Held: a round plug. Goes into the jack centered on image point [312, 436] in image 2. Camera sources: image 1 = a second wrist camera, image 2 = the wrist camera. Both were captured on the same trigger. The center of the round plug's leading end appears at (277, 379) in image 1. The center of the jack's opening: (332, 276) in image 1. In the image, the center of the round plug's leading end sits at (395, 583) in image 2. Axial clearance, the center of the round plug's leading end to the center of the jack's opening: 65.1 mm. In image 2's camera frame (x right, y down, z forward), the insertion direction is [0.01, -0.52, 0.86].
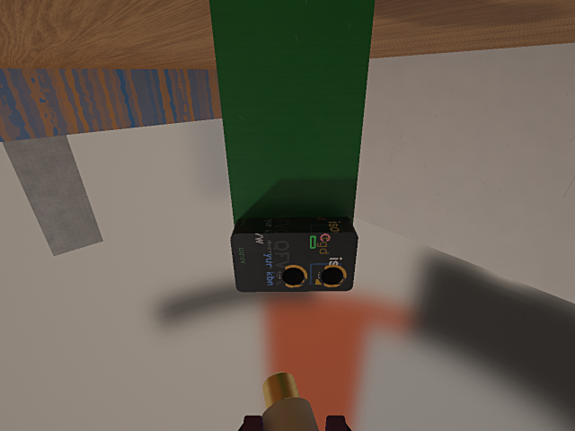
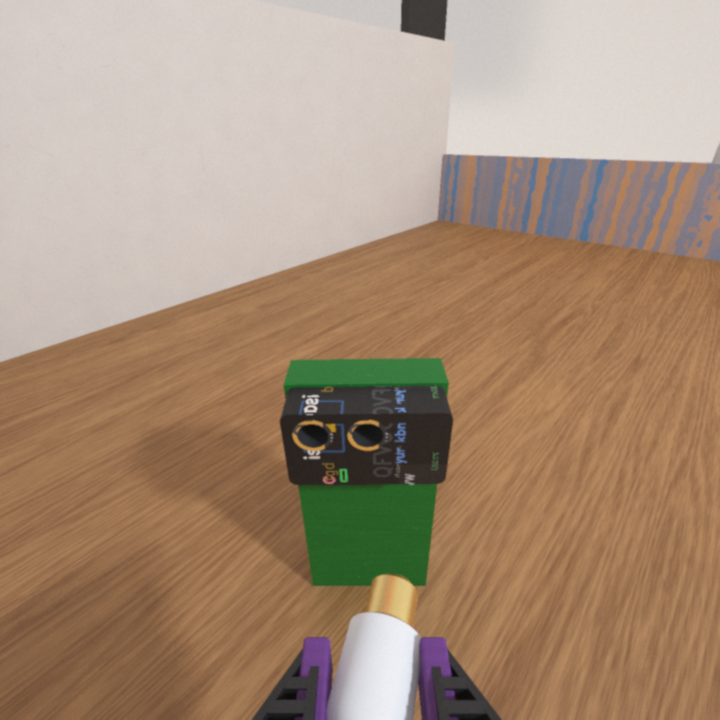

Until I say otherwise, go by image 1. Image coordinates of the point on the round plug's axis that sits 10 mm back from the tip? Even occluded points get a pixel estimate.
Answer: (283, 403)

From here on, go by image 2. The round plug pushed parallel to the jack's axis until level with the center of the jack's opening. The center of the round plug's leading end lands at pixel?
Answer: (385, 432)

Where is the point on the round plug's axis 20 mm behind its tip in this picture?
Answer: (380, 660)

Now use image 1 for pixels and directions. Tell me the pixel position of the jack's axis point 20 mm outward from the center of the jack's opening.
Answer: (337, 298)

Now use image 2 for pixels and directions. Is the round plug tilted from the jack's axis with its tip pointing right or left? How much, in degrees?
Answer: right, 15 degrees

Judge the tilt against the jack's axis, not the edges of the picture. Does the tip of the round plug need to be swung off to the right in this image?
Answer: No.

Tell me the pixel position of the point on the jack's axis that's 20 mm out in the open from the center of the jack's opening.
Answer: (307, 470)

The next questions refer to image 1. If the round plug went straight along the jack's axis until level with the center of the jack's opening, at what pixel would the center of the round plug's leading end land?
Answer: (280, 279)

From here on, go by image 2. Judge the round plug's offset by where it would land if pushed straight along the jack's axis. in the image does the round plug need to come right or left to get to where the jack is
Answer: left

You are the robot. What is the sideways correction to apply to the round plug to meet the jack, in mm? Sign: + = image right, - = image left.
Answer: -31.3 mm

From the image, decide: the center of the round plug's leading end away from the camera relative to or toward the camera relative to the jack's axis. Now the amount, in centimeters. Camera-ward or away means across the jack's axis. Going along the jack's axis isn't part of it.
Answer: toward, 0.41 cm

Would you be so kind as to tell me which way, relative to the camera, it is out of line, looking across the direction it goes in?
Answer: Toward the camera
